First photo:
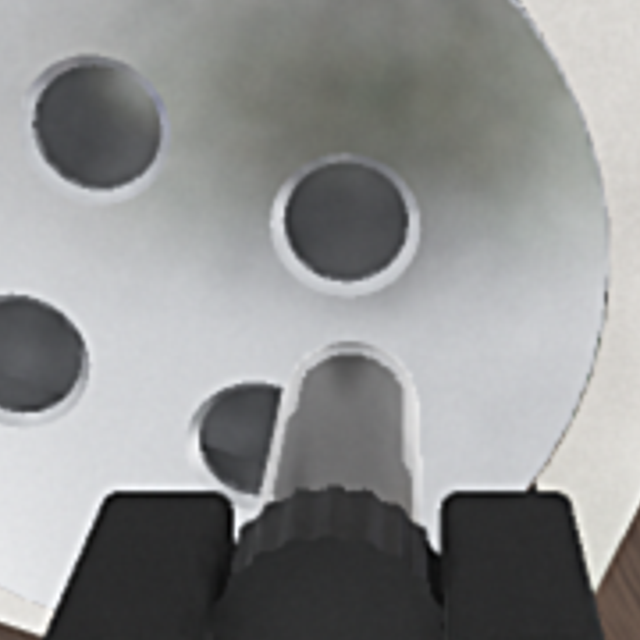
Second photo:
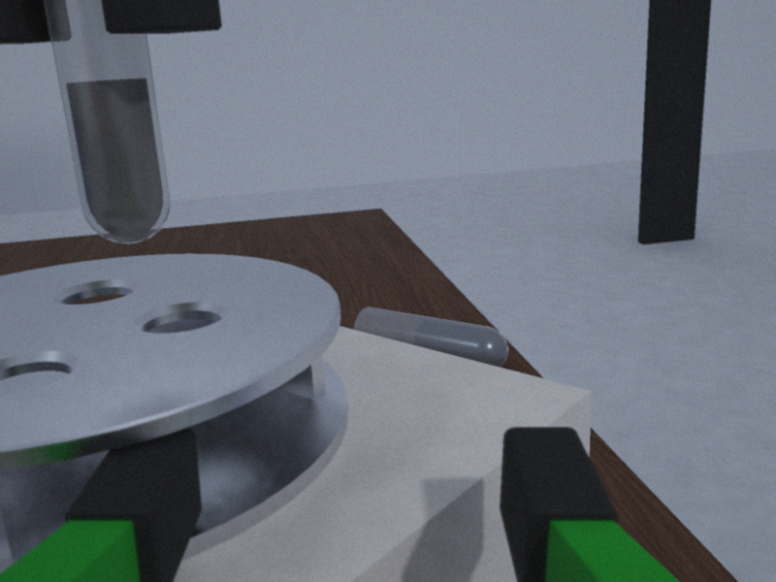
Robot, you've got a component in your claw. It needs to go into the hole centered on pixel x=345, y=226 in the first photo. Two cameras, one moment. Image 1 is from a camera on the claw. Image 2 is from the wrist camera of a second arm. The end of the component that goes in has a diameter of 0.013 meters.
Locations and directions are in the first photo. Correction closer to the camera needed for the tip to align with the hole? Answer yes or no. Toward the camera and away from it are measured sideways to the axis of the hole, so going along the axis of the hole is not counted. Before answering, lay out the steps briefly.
The first photo: tip at (352, 383), hole at (345, 226)
The second photo: tip at (132, 241), hole at (180, 316)
Let g be the gap along the axis, d the offset away from the first photo's camera, and s the offset to the right in the first photo
s ≈ 2.5 mm
In the first photo it looks 15.1 mm out along the axis: 0.3 g + 0.95 d - 0.03 s = 15.1
In the second photo it looks 12.5 mm out along the axis: 0.95 g - 0.23 d - 0.21 s = 12.5
Solving: g = 16.3 mm, d = 10.8 mm
So: yes

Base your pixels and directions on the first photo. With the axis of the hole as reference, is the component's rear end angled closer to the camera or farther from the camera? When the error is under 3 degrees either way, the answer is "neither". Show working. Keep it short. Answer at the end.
Tip at (352, 383)
30 mm back along its center line: (337, 541)
If it were straight, that would be at (337, 541)
The difference has a component of 0.0 px closer to the camera
At about 11.54 px/mm, that's 0.0 / 11.54 = 0.0 mm
Its rear end leans asin(0.0 / 30) = 0° that way
So: neither
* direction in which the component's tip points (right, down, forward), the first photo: [0.00, -0.31, 0.95]
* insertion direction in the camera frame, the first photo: [0.00, -0.31, 0.95]
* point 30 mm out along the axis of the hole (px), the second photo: (155, 142)
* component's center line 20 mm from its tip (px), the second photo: (111, 108)
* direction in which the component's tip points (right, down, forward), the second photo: [0.05, 0.95, 0.30]
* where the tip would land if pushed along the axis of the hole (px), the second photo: (148, 340)
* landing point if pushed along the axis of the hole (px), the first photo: (357, 322)

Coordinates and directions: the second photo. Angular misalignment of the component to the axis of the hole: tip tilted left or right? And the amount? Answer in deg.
0 degrees

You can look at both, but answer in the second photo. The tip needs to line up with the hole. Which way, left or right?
right
